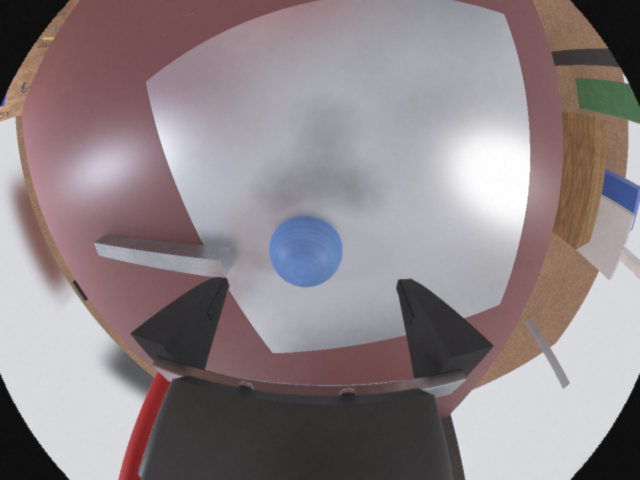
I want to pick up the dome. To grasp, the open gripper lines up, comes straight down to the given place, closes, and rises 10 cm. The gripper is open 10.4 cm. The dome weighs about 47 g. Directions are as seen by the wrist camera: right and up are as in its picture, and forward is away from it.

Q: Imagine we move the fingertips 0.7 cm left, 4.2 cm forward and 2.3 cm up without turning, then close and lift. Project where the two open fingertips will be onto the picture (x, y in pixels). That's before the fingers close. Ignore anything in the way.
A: (240, 244) and (369, 244)

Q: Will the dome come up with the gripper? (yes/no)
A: no

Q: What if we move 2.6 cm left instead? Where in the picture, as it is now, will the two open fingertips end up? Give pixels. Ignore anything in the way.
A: (194, 279) and (354, 285)

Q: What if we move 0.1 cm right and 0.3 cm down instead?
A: (230, 287) and (398, 289)

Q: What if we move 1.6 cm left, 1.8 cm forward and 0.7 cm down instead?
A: (219, 285) and (365, 289)

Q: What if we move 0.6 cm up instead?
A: (228, 272) and (397, 274)

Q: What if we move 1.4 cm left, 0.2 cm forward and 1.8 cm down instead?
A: (213, 306) and (372, 312)

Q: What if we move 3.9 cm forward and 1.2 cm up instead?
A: (247, 258) and (379, 259)

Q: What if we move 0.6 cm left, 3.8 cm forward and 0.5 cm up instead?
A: (240, 266) and (372, 268)

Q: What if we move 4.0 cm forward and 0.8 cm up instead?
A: (248, 262) and (379, 263)
